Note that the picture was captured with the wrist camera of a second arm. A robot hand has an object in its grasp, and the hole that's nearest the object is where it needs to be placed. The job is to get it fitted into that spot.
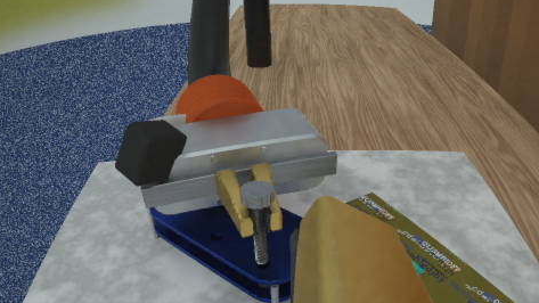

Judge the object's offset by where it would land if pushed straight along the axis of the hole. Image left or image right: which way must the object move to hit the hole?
Image right
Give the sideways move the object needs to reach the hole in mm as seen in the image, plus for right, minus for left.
+1.1 mm
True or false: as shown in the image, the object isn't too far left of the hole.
False
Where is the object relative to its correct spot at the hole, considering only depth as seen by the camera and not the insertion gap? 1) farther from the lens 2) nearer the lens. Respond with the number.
2
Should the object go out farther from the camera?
Yes
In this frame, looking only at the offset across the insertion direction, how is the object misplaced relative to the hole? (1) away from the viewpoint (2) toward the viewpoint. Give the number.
2
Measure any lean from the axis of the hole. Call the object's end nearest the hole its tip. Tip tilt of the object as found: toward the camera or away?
As found, the tip is tilted 3° toward the camera.
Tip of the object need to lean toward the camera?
No
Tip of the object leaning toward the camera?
Yes
